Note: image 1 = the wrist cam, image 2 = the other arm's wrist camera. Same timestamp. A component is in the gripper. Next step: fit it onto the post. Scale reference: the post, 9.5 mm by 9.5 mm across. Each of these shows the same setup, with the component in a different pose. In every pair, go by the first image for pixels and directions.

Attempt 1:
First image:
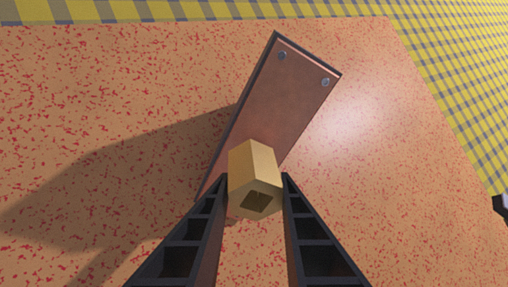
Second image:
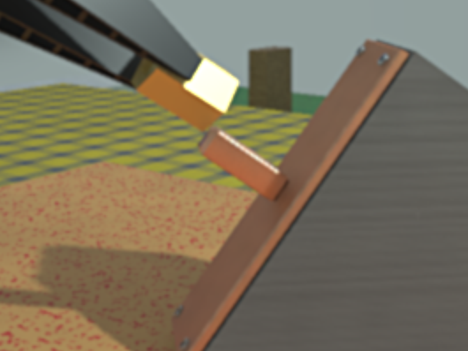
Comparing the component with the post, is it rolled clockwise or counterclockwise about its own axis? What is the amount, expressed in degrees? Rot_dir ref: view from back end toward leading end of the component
Clockwise, 2°

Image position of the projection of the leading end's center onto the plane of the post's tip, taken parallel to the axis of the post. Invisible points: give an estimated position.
(251, 157)

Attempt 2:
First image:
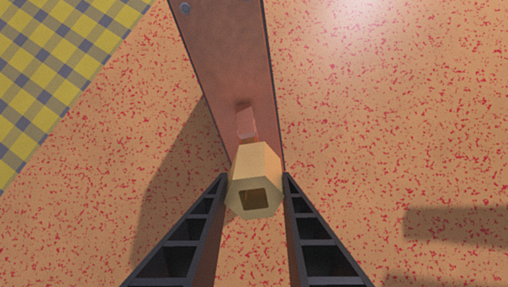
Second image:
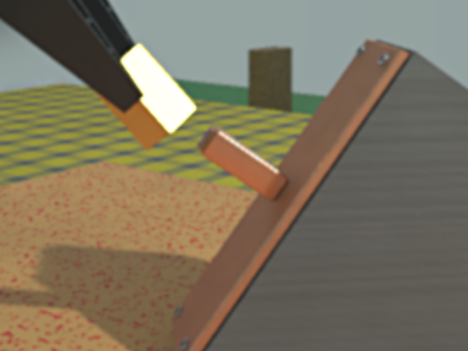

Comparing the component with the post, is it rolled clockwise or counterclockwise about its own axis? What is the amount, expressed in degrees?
Clockwise, 1°

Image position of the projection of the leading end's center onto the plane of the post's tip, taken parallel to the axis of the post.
(253, 146)

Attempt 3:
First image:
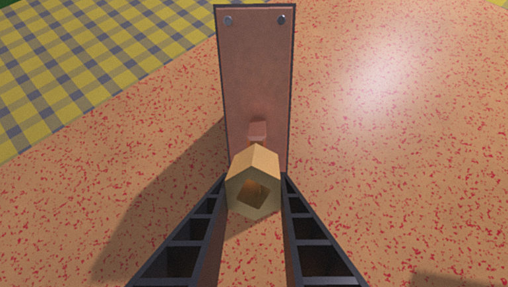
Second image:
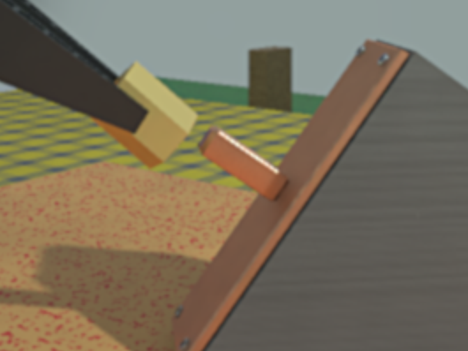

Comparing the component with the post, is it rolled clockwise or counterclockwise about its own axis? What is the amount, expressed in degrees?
Clockwise, 29°

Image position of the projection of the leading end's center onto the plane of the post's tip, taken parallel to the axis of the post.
(257, 159)

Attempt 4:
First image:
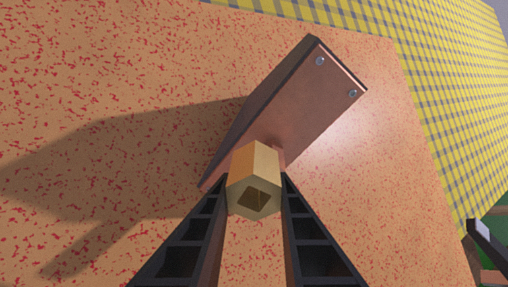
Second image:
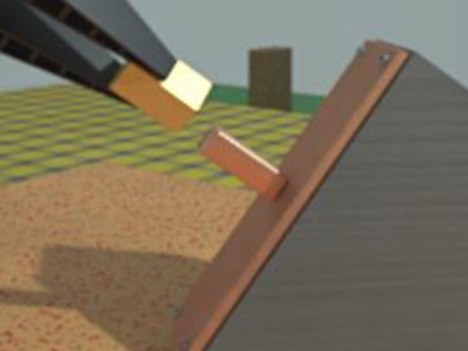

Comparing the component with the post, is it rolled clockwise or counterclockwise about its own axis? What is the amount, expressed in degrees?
Counterclockwise, 9°

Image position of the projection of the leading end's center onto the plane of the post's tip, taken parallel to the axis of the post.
(256, 154)

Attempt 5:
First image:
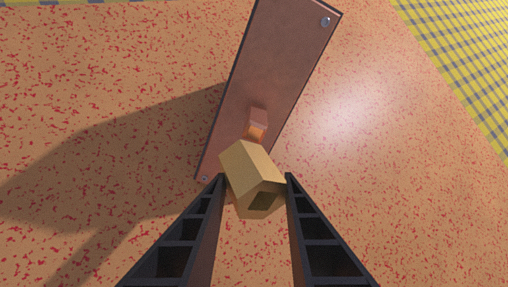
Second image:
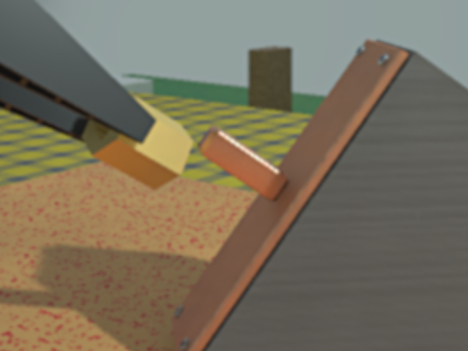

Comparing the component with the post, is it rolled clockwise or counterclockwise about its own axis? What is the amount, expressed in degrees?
Clockwise, 4°

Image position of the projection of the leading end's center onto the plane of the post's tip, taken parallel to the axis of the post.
(241, 153)
